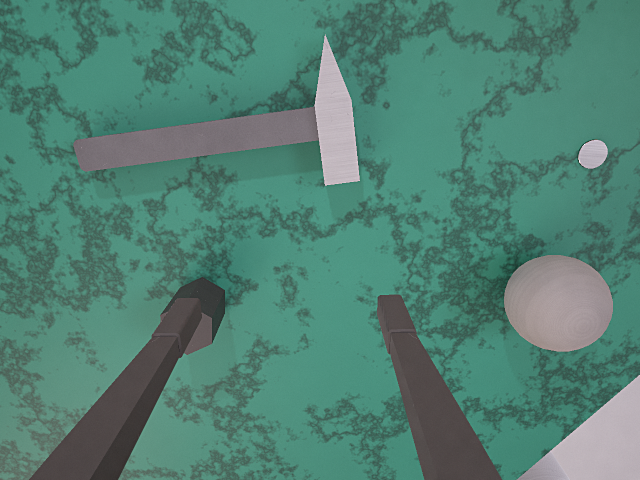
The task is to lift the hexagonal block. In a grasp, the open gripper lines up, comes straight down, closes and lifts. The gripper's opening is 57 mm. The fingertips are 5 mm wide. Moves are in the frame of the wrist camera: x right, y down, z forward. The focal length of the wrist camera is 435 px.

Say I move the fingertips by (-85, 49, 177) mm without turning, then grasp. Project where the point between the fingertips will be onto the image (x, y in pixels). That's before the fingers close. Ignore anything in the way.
(190, 337)

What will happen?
It slips out as the fingers close.

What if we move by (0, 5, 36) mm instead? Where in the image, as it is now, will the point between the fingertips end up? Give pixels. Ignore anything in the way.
(295, 305)

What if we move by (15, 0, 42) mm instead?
(331, 291)

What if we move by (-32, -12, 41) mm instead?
(220, 263)

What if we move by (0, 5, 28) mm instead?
(294, 308)
